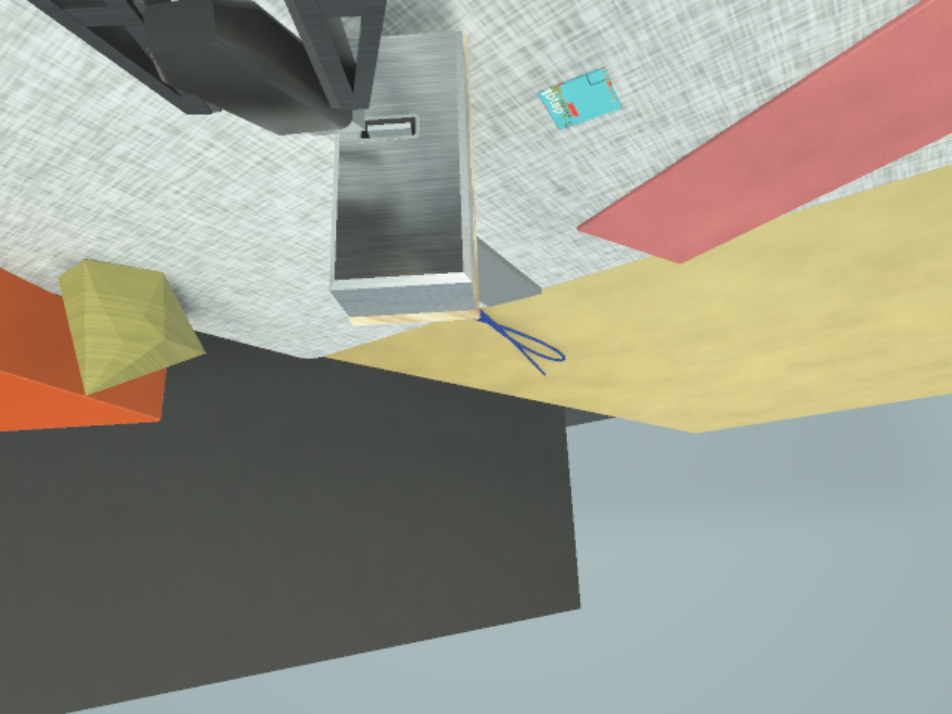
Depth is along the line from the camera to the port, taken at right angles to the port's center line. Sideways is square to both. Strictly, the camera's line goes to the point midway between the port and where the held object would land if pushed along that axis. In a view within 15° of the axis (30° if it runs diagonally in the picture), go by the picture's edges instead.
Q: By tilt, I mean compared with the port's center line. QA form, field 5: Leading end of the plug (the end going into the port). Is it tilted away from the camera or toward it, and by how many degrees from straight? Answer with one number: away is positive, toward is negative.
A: 19.6°
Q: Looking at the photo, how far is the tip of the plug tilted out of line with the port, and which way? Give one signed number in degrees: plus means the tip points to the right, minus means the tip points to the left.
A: 16.1°
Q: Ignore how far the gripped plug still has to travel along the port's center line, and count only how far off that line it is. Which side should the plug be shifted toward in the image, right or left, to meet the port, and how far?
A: Right, 9.6 mm
